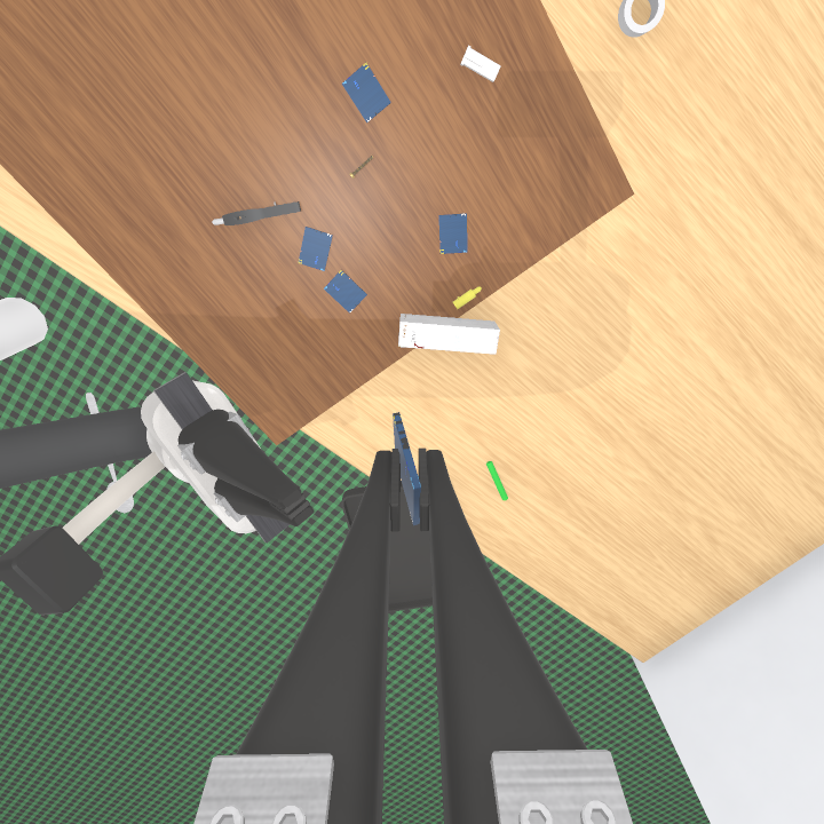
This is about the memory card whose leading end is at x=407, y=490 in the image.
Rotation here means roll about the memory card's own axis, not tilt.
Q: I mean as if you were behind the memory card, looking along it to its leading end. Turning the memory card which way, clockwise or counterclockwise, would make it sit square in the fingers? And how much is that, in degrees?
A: 14° clockwise
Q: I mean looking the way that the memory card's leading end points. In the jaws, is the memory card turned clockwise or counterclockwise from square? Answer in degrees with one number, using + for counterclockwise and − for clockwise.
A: 14
